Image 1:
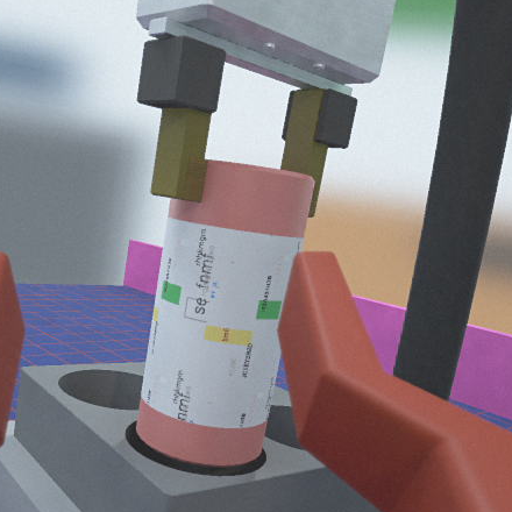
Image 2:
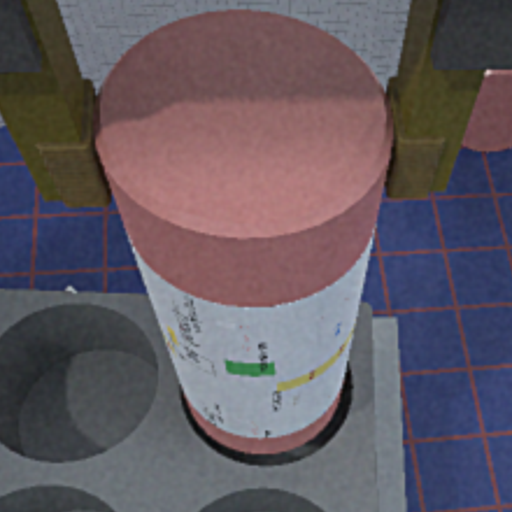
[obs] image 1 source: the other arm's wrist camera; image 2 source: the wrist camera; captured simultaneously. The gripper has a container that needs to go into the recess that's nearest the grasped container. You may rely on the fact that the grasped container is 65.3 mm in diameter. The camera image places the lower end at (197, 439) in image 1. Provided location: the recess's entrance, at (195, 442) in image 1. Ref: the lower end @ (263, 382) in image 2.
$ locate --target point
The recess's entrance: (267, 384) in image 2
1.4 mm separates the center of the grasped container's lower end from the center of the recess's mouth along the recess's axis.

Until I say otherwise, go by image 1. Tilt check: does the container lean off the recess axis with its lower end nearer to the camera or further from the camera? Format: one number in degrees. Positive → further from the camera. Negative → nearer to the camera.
0
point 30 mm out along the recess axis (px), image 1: (204, 387)
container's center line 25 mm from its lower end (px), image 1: (205, 394)
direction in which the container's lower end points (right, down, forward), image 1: [-0.14, 0.97, 0.22]
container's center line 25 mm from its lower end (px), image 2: (262, 355)
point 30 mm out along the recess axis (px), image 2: (265, 350)
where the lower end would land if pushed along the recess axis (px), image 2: (264, 384)
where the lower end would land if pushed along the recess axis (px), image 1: (197, 442)

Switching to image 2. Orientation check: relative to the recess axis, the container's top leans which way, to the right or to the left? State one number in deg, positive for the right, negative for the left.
0
